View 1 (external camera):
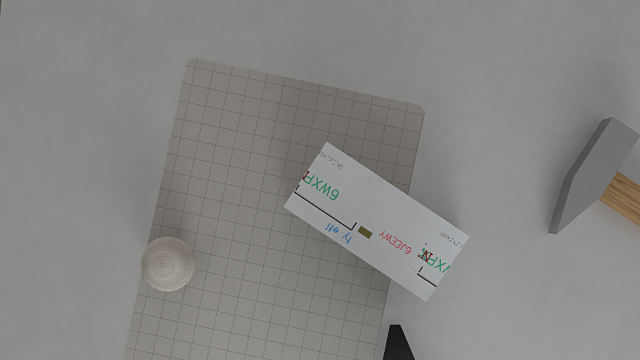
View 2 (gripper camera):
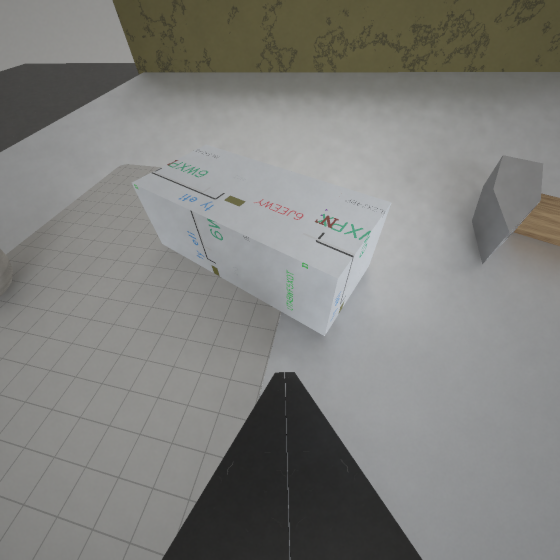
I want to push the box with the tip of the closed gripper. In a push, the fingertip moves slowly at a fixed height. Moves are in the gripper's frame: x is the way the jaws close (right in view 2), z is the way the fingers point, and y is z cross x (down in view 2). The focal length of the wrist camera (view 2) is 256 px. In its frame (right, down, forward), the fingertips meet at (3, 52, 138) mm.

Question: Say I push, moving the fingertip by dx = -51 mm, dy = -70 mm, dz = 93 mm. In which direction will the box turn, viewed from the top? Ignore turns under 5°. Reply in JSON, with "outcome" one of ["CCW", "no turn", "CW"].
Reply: {"outcome": "CW"}

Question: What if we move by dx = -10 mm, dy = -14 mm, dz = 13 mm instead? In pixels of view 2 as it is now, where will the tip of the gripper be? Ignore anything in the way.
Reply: (266, 341)

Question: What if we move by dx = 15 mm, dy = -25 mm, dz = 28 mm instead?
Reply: (307, 313)
